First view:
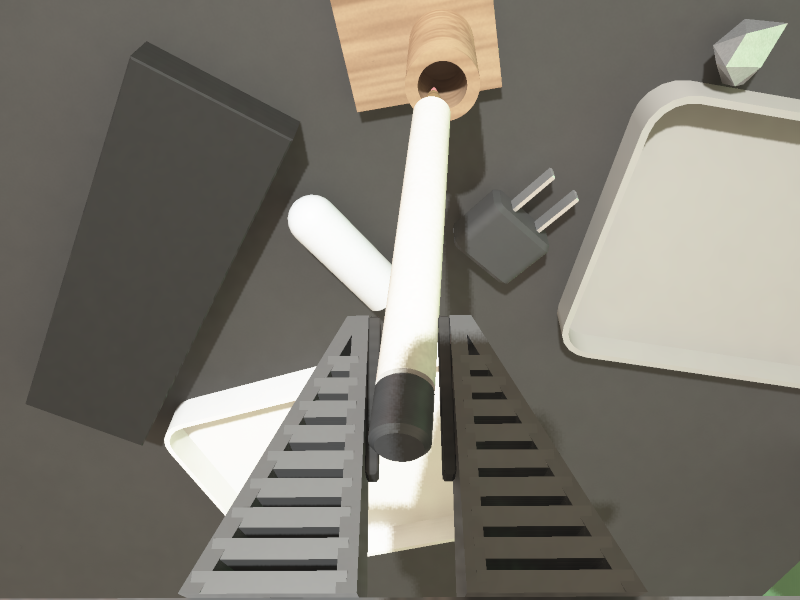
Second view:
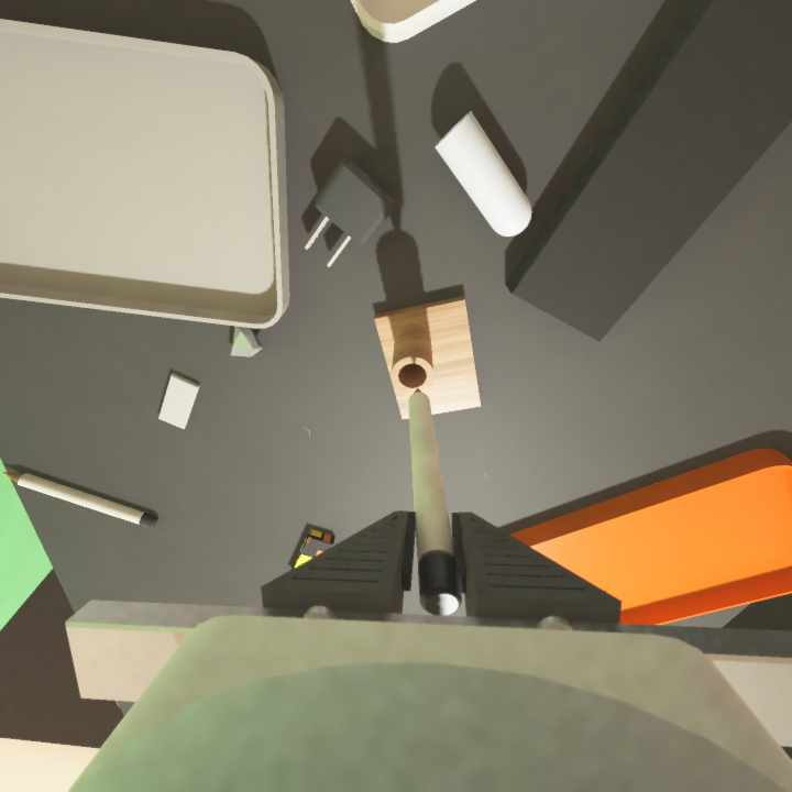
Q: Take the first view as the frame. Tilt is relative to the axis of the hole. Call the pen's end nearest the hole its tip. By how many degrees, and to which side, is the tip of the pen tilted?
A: 3° to the right
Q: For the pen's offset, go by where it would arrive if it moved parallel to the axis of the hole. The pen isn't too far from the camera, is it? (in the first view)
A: No, it isn't.
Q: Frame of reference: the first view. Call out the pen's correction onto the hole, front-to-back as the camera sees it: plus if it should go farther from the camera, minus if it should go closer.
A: +2.1 mm
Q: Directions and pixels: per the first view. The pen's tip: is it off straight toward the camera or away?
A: Toward, by 6°.
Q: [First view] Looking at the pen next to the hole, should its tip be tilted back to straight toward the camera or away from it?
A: Its tip should be tilted back away from the camera.
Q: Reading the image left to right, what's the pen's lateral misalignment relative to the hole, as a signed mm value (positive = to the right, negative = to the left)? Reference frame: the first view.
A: -2.2 mm
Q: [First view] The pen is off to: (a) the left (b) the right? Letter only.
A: a
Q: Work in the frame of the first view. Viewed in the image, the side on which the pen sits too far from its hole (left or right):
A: Left
